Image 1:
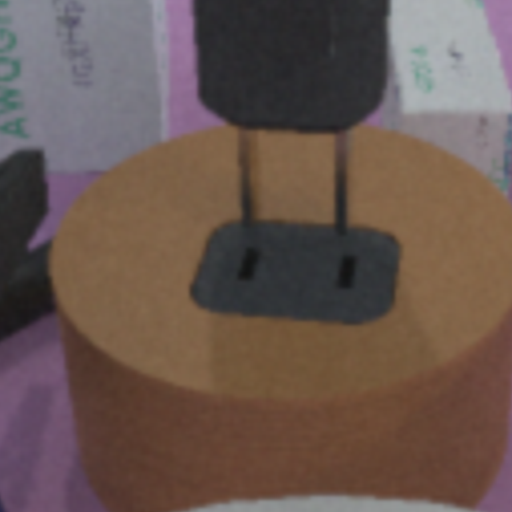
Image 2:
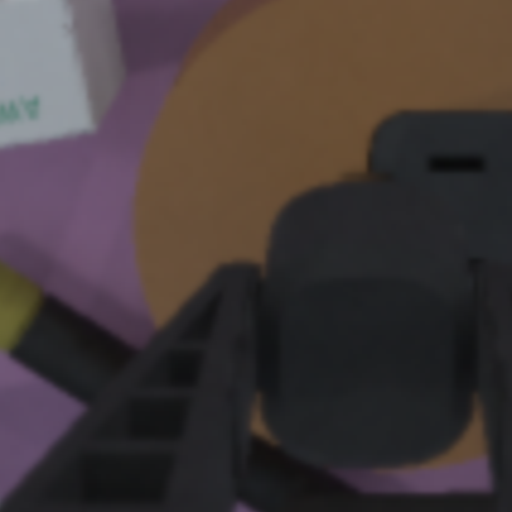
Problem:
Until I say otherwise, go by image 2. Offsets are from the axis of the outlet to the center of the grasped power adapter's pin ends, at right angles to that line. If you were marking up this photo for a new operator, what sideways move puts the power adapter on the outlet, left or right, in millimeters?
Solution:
Right, 11 mm
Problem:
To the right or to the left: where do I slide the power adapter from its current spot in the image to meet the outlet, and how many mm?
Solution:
To the right, 11 mm
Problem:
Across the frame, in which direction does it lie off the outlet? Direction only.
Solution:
left
